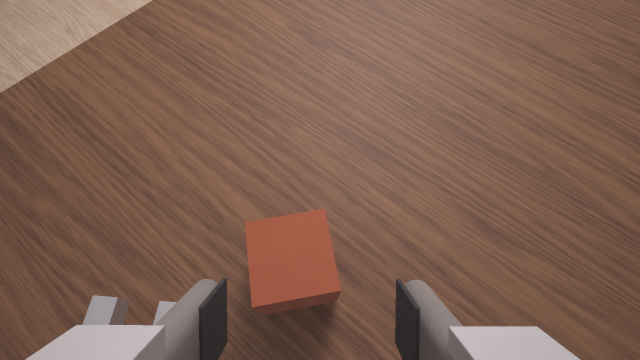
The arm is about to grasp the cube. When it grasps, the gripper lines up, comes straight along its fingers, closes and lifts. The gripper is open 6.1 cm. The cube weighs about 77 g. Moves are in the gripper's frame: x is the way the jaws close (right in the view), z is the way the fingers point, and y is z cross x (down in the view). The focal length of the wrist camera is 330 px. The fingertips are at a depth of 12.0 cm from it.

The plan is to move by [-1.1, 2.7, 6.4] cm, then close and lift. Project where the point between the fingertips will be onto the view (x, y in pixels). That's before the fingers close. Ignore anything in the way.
[294, 304]

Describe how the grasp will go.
It's held firmly, and lifts cleanly.
